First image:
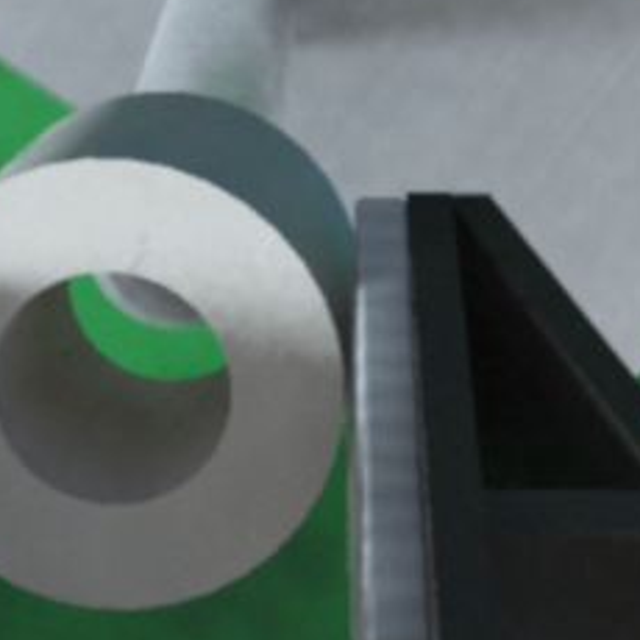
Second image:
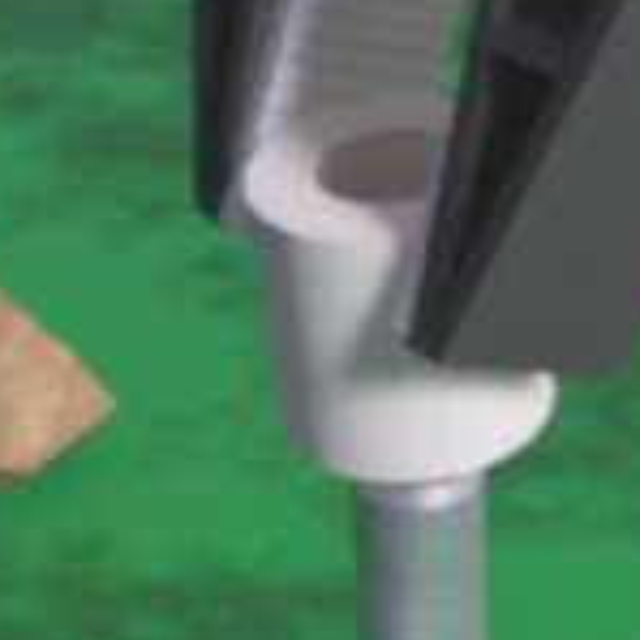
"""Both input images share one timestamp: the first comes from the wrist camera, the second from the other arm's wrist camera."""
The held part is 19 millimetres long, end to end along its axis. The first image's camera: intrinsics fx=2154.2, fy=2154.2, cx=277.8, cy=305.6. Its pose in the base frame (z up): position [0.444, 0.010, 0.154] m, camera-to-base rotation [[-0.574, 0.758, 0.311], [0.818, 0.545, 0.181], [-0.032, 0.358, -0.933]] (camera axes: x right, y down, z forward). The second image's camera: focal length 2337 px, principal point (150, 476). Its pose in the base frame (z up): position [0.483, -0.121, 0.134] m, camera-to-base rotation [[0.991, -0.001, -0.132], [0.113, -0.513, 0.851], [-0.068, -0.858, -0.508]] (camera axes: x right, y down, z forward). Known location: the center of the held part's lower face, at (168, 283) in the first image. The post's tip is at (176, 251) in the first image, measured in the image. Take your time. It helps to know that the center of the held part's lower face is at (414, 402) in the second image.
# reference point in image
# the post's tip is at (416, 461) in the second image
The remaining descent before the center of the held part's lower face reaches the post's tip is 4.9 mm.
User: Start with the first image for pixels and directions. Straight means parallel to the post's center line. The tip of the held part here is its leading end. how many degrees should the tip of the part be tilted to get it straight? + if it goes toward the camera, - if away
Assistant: +6°
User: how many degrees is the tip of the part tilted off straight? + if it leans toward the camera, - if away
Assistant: -6°
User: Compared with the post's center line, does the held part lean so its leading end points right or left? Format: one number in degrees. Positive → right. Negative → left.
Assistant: 4
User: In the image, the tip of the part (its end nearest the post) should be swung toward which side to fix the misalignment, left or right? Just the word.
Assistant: left
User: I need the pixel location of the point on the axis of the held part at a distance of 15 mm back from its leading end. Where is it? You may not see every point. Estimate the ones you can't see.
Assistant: (125, 362)
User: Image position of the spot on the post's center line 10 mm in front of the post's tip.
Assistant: (160, 321)
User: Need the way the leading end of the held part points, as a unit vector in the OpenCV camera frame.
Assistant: [0.08, -0.24, 0.97]
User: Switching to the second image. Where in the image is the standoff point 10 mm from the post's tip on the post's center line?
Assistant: (414, 337)
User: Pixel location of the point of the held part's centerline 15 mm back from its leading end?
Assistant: (395, 220)
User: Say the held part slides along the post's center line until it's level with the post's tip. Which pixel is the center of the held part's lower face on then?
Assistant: (415, 461)
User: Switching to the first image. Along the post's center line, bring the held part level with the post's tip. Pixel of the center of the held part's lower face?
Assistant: (176, 250)
